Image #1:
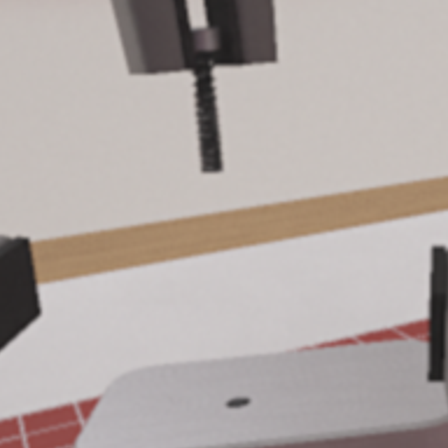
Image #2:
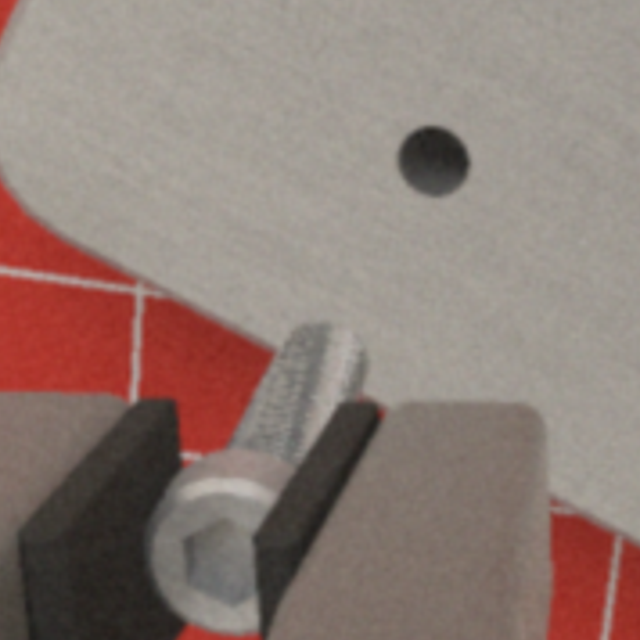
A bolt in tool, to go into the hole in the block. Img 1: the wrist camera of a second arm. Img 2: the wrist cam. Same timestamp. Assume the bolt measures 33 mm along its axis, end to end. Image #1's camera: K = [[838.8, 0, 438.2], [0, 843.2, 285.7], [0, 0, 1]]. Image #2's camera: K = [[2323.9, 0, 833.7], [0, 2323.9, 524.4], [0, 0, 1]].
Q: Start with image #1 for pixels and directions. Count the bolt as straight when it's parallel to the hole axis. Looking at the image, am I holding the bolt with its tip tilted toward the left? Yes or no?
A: Yes
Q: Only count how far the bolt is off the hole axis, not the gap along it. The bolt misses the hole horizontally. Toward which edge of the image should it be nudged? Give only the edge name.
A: left
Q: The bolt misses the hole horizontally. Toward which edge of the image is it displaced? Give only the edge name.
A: right
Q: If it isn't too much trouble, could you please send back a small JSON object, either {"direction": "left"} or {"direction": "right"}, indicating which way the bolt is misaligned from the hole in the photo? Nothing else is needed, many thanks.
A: {"direction": "right"}
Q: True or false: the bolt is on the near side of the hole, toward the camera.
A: False
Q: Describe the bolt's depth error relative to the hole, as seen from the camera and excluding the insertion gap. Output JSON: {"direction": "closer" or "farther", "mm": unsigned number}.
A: {"direction": "farther", "mm": 1}
